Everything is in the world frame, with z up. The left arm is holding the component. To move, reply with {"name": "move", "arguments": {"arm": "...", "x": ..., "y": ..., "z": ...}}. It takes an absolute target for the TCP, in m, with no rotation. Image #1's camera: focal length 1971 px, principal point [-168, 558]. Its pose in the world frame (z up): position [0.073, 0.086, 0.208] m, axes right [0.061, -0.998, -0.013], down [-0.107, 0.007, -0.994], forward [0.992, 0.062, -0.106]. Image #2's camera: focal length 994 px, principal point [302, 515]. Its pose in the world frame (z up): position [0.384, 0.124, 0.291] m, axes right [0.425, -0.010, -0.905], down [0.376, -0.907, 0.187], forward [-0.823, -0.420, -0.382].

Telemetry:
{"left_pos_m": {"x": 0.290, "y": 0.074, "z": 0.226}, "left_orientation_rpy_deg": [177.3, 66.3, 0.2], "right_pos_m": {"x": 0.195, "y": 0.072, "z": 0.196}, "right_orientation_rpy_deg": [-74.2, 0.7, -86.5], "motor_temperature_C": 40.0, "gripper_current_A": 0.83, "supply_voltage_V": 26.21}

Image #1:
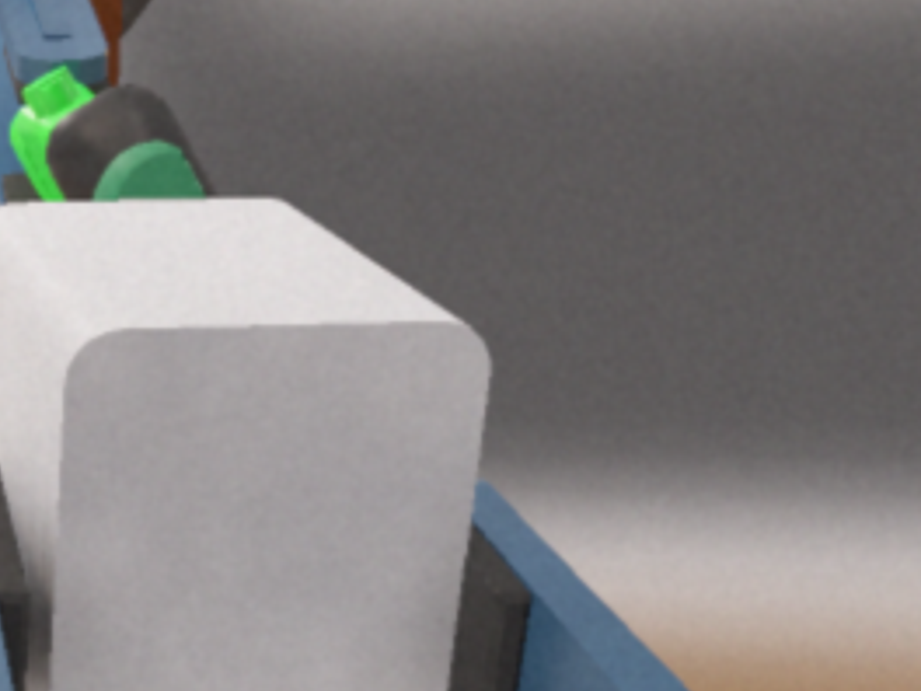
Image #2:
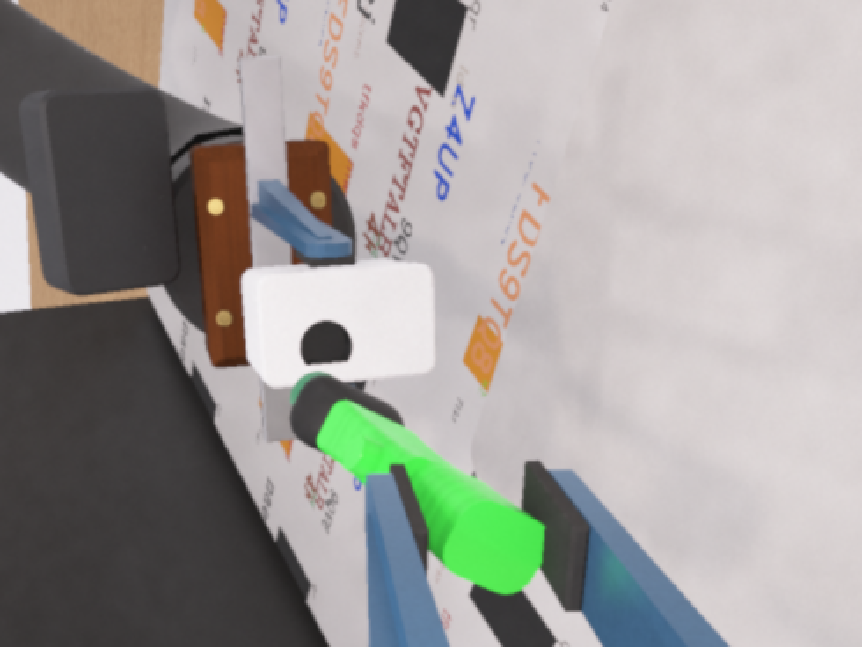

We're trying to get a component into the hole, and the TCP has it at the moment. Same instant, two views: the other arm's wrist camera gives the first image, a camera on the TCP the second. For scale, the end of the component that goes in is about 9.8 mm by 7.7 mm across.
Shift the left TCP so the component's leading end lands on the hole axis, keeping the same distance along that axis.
{"name": "move", "arguments": {"arm": "left", "x": 0.291, "y": 0.080, "z": 0.219}}
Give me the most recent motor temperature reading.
40.0 C
